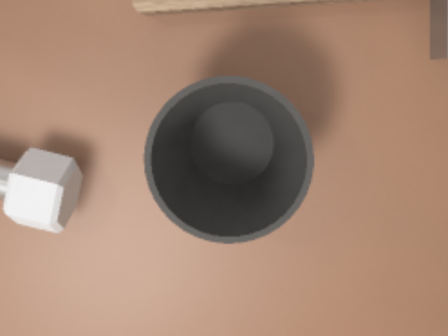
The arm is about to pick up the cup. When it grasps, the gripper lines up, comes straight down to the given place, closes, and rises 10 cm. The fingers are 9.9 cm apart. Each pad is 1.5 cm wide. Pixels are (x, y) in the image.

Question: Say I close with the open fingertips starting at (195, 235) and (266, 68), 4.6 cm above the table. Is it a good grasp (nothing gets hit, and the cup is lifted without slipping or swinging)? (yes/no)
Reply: yes
